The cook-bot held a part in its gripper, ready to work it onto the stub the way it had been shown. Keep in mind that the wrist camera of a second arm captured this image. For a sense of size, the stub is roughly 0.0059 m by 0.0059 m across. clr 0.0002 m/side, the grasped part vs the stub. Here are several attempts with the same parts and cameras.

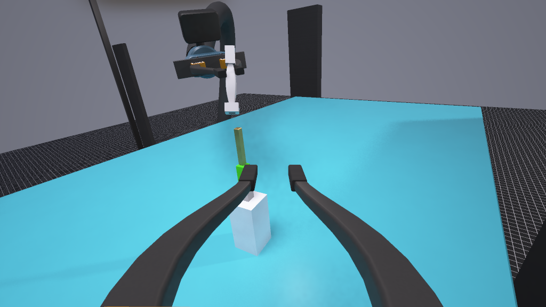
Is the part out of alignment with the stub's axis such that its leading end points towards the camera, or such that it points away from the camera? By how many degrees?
Towards, 25 degrees

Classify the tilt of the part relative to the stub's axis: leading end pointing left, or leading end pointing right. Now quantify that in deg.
Left, 6 degrees

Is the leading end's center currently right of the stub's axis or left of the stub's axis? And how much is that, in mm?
Left, 3 mm
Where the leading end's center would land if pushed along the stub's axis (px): (234, 129)
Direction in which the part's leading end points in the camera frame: [0.04, 1.00, -0.03]

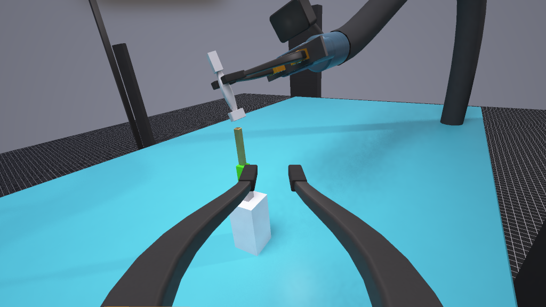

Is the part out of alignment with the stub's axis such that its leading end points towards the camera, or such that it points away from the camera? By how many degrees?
Towards, 11 degrees

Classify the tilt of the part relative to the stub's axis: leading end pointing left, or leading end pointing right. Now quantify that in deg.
Right, 15 degrees

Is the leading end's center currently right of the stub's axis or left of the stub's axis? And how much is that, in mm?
Right, 2 mm
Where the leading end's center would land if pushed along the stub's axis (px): (239, 128)
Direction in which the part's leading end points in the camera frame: [0.36, 0.90, 0.24]

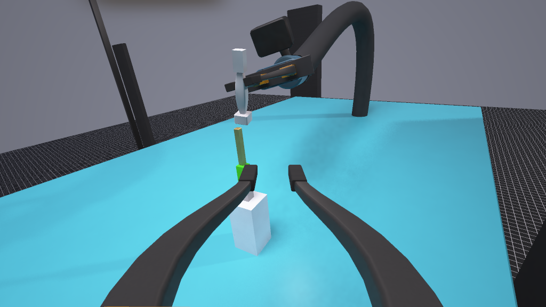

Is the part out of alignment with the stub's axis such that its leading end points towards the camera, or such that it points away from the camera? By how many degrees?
Away, 11 degrees

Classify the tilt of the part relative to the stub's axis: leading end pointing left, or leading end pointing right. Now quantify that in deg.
Left, 3 degrees

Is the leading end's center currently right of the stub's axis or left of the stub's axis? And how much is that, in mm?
Right, 7 mm
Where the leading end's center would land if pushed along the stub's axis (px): (244, 129)
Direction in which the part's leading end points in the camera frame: [-0.01, 0.83, 0.56]

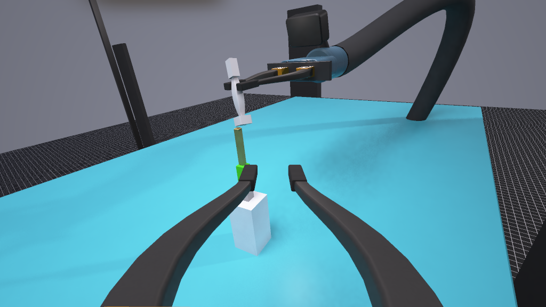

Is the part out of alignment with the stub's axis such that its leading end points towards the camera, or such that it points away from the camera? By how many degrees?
Towards, 20 degrees

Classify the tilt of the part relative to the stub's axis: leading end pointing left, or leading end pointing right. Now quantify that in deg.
Right, 4 degrees

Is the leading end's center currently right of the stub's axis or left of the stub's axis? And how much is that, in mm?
Right, 7 mm
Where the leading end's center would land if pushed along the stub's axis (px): (244, 127)
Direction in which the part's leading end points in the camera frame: [0.19, 0.98, 0.08]

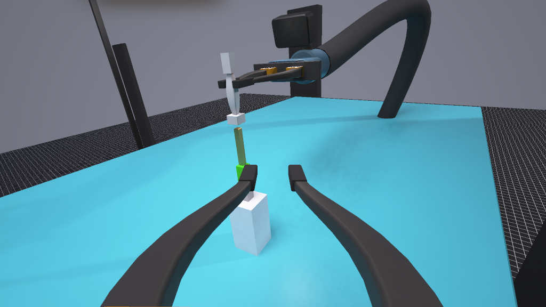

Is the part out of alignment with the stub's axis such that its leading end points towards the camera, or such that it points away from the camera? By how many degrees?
0 degrees

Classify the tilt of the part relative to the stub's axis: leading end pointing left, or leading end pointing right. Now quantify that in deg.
0 degrees

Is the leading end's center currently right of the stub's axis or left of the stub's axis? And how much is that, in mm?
0 mm
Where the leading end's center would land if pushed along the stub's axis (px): (237, 128)
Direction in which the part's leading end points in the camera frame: [0.07, 0.91, 0.40]

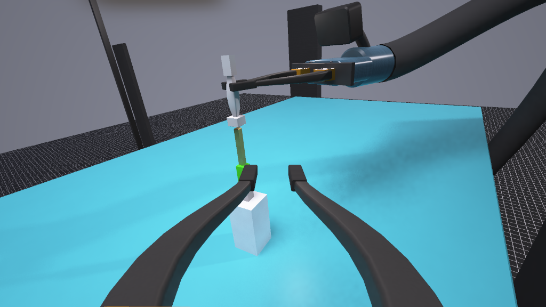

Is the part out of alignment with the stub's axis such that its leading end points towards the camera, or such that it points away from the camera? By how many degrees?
0 degrees

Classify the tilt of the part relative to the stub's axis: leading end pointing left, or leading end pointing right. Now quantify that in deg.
0 degrees

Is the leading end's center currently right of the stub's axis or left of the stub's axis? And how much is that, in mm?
0 mm
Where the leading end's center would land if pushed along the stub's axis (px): (237, 128)
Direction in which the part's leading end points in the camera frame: [0.07, 0.91, 0.40]

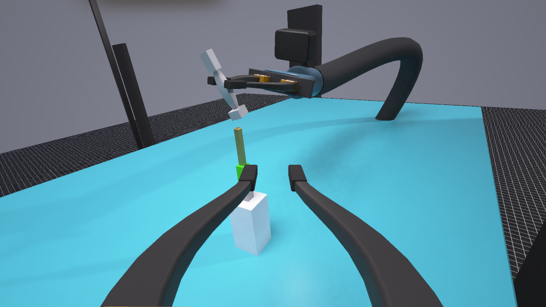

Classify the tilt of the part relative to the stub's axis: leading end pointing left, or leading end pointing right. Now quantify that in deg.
Right, 21 degrees

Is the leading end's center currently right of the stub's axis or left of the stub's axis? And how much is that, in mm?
Right, 4 mm
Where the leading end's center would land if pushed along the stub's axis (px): (241, 127)
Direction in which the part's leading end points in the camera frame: [0.42, 0.81, 0.41]

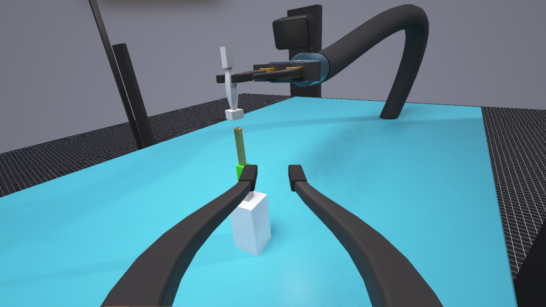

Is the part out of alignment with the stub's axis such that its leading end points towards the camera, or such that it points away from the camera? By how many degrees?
Towards, 2 degrees

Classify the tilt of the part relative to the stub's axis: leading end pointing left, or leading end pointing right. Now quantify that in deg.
Left, 1 degree

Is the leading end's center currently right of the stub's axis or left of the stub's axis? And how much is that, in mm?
Left, 1 mm
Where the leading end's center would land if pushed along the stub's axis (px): (236, 128)
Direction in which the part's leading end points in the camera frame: [0.06, 0.93, 0.37]
